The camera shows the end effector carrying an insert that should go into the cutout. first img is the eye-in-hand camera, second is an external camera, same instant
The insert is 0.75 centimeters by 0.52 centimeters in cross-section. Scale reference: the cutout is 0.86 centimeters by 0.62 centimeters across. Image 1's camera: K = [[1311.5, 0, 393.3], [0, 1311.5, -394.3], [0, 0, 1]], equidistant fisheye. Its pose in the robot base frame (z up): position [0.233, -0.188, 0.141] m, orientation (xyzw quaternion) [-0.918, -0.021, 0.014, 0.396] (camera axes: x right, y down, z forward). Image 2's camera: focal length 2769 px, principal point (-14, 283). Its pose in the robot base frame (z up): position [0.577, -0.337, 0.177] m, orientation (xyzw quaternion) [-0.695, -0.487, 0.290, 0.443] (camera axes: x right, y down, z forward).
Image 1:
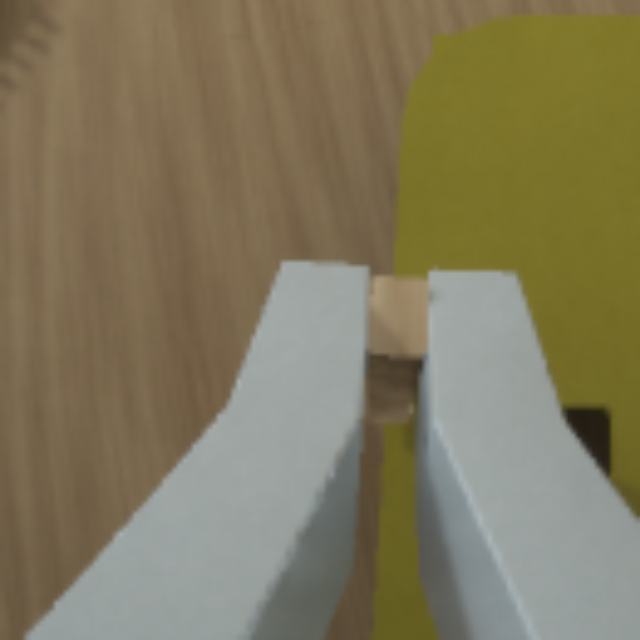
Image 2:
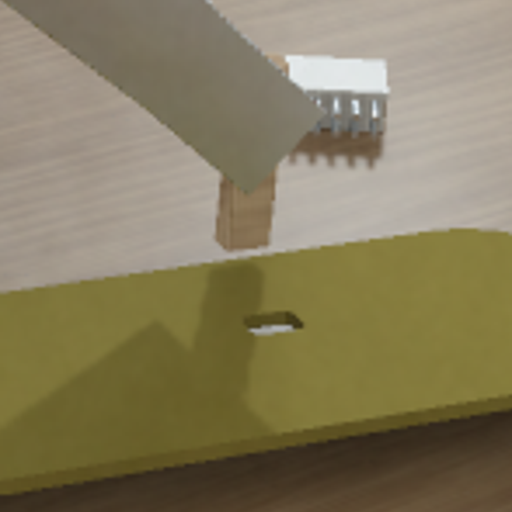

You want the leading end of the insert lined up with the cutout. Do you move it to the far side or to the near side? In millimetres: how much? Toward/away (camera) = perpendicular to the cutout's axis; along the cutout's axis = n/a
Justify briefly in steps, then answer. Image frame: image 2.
Image 2: leading end at (241, 242), cutout at (272, 322)
Image 1: leading end at (388, 390), cutout at (584, 441)
Let g be the gap along the axis, d the offset away from image 2's camera, and s the offset to the right in image 2
s ≈ -5.6 mm
In image 2 it looks 12.2 mm out along the axis: 0.89 g + 0.45 d = 12.2
In image 1 it looks -20.7 mm across the axis (right is positive): -0.99 d - 0.1 s = -20.7
Solving: g = 2.8 mm, d = 21.5 mm
Answer: 21.5 mm to the near side

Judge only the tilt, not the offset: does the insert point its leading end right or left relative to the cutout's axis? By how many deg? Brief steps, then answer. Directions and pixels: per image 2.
Leading end at (241, 242)
10 mm back along its center line: (247, 184)
If it were straight, that would be at (246, 183)
The difference has a component of 1.8 px right
At about 6.53 px/mm, that's 1.8 / 6.53 = 0.3 mm
Its back end leans asin(0.3 / 10) = 2° that way, so its leading end points left
Answer: 2 degrees left
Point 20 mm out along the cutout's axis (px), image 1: (609, 406)
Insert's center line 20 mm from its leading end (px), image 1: (394, 346)
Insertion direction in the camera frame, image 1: [0.01, 0.73, 0.69]
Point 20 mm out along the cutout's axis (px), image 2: (282, 201)
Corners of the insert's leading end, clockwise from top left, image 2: (212, 237), (256, 231), (270, 246), (227, 252)
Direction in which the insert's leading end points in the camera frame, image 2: [-0.05, 0.88, 0.47]
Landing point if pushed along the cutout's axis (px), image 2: (240, 258)
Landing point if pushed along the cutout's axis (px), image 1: (388, 395)

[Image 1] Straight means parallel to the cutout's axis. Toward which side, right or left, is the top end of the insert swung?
right

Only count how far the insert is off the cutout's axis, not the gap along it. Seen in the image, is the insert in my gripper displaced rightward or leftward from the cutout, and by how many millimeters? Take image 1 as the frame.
Leftward, 21.3 mm

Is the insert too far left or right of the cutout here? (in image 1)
left
